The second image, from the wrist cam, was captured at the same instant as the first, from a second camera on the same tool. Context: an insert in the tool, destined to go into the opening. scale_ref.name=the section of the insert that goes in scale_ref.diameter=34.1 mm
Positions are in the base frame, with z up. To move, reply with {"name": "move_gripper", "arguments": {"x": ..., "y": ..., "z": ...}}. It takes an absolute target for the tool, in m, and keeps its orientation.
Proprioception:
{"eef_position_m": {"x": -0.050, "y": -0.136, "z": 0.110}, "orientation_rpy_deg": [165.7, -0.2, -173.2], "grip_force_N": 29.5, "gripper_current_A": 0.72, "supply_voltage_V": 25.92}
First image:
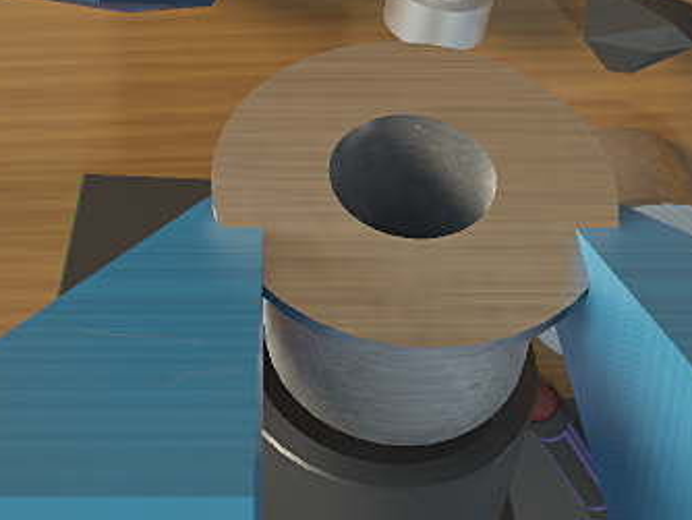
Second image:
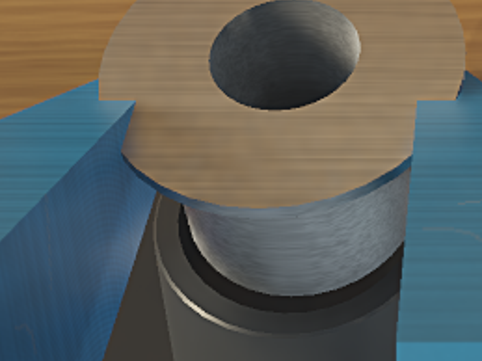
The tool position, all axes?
{"x": -0.050, "y": -0.136, "z": 0.110}

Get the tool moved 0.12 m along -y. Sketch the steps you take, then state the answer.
Now at {"x": -0.050, "y": -0.136, "z": 0.110}
Move by {"x": 0.000, "y": -0.120, "z": 0.000}
x: -0.050 + 0.000 = -0.050
y: -0.136 - 0.120 = -0.256
z: 0.110 + 0.000 = 0.110
=> {"name": "move_gripper", "arguments": {"x": -0.050, "y": -0.256, "z": 0.110}}
